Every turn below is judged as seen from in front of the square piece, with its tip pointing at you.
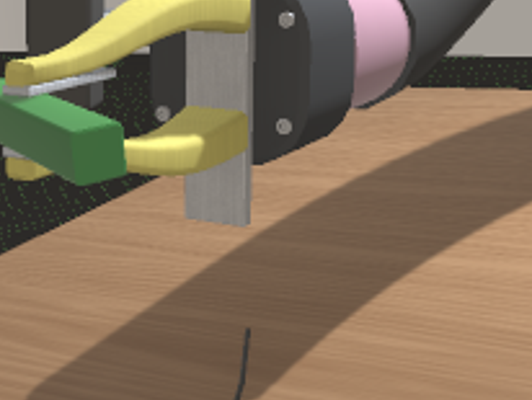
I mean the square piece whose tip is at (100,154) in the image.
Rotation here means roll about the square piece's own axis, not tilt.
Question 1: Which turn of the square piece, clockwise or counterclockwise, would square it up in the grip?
Clockwise

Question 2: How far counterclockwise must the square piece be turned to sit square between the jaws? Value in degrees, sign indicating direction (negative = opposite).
-7
